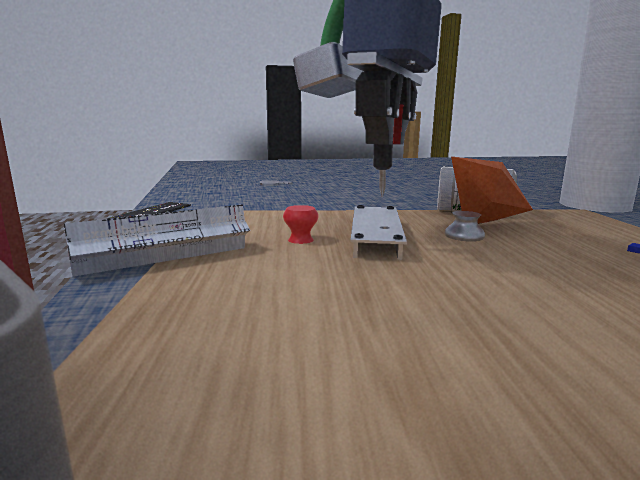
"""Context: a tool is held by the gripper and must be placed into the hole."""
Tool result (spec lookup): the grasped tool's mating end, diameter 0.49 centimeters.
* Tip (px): (382, 197)
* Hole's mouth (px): (384, 227)
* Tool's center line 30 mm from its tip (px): (382, 154)
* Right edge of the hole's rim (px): (390, 227)
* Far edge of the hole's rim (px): (384, 226)
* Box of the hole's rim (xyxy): [379, 226, 390, 228]
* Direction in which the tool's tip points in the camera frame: [0.04, 0.93, 0.36]
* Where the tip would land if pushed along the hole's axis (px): (380, 228)
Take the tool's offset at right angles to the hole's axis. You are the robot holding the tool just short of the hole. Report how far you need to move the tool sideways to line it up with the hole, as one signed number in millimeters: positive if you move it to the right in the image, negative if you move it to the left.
+3.0 mm
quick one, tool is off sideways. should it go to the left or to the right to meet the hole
to the right
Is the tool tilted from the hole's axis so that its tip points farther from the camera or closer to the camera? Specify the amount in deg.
Farther, 5 degrees
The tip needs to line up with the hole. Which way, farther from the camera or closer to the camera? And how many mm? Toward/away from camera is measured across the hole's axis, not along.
Unclear from this view: somewhere between 5.0 mm closer and 8.0 mm farther. A closer look or another angle would help.
